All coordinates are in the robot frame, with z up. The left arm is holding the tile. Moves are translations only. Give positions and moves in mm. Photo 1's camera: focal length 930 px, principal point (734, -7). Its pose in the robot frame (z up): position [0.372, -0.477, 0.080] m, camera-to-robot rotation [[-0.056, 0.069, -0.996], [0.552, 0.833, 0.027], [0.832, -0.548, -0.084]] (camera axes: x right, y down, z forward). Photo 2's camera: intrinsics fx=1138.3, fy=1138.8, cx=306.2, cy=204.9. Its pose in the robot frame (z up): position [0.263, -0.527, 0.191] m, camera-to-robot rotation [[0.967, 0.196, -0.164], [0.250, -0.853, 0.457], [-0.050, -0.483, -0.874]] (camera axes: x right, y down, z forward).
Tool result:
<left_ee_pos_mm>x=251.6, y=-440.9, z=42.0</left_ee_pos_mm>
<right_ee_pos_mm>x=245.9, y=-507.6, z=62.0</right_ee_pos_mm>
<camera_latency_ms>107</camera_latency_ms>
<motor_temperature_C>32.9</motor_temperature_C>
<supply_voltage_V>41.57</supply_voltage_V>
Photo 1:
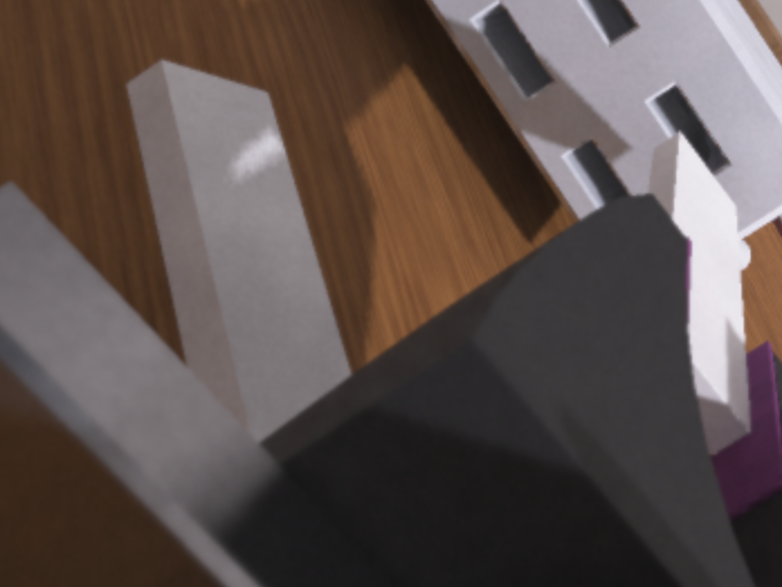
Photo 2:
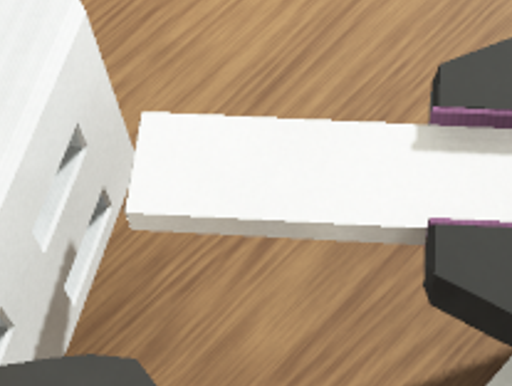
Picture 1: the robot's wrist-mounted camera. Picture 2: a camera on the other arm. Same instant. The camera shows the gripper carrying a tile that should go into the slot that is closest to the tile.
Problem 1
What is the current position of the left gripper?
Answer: x=251.6, y=-440.9, z=42.0
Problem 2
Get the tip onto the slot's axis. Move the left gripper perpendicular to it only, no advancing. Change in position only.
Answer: x=0.0, y=-6.2, z=1.4
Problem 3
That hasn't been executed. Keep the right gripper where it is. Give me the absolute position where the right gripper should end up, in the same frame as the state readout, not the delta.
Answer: x=245.9, y=-507.6, z=62.0
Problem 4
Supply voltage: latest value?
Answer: 41.57 V
